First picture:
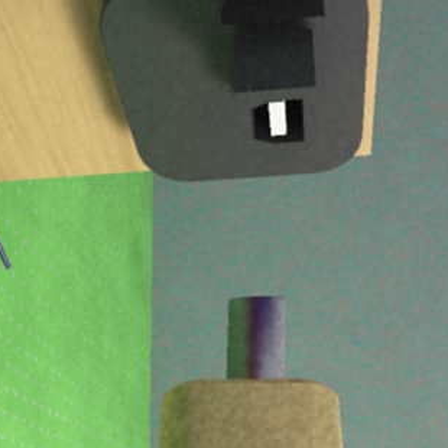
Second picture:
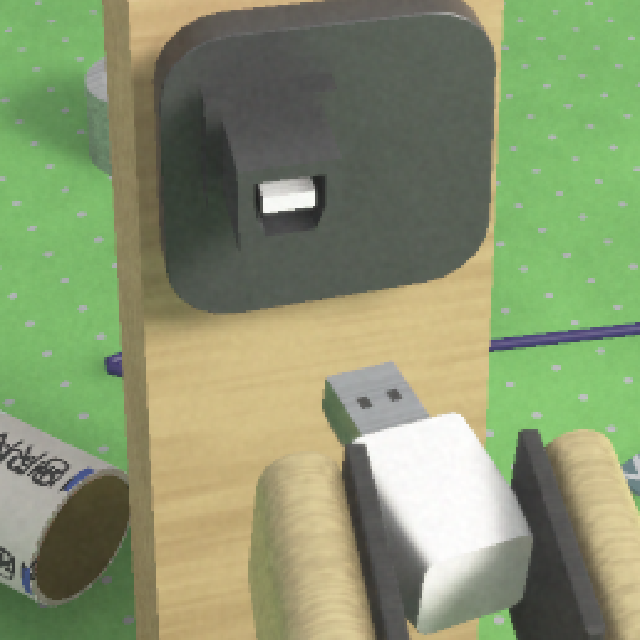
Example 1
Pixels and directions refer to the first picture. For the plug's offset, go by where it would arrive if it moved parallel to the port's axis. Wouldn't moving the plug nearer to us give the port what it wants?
Yes

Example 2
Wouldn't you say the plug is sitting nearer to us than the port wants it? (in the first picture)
No

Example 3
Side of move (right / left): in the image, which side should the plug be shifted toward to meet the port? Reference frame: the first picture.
Right

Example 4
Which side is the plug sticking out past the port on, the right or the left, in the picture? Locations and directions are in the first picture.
left

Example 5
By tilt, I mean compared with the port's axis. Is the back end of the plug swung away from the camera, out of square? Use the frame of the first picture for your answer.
Yes

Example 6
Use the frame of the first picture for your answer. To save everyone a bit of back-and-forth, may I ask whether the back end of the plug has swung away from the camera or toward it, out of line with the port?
Away

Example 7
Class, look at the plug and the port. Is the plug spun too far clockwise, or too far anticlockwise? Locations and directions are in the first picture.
clockwise

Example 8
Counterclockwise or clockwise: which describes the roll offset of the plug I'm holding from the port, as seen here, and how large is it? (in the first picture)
Clockwise, 5°.

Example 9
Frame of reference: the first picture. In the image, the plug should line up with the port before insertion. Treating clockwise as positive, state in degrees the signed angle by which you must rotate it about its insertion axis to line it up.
-5°
